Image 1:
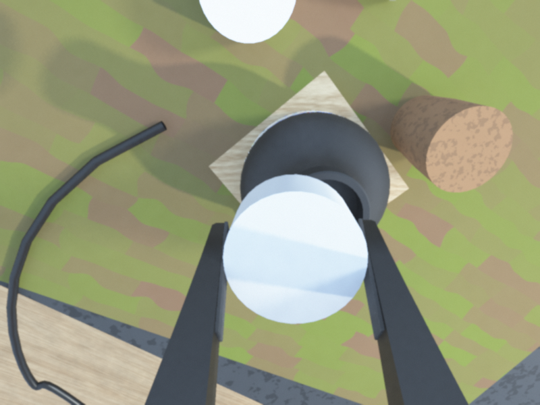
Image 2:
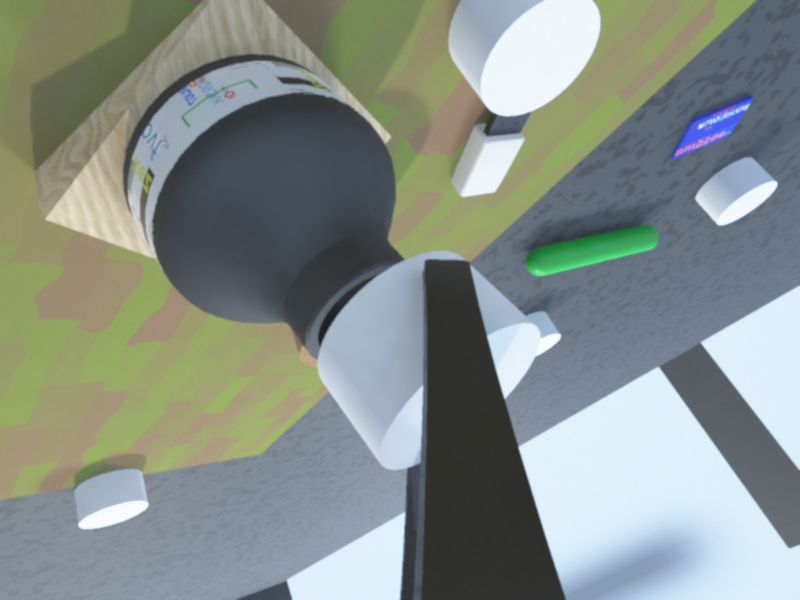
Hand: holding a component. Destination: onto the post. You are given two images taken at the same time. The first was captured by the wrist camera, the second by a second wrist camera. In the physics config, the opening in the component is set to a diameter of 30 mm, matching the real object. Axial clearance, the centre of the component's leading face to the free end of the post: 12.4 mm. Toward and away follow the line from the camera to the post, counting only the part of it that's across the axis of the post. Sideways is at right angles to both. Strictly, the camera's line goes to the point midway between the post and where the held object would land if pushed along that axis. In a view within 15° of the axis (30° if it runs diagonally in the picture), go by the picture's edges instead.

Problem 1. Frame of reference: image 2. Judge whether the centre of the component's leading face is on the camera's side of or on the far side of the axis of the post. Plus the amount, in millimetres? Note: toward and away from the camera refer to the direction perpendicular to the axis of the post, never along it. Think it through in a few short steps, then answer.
Image 2: leading end at [397, 324], post at [366, 315]
Image 1: leading end at [292, 232], post at [326, 215]
Let g be the gap along the axis, d the offset away from image 2's camera, and s the offset to the right in image 2
s ≈ 3.7 mm
In image 2 it looks 5.1 mm out along the axis: 0.86 g + 0.51 d - 0.01 s = 5.1
In image 1 it looks -10.9 mm across the axis (right is positive): 1.0 d + 0.01 s = -10.9
Solving: g = 12.5 mm, d = -10.9 mm
Answer: 10.9 mm to the camera's side
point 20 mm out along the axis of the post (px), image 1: [336, 238]
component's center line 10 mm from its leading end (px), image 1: [293, 246]
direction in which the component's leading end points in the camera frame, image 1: [0.04, -0.28, 0.96]
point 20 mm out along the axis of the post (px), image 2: [421, 382]
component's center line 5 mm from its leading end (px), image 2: [413, 342]
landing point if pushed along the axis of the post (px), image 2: [361, 283]
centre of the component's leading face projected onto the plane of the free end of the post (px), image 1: [290, 218]
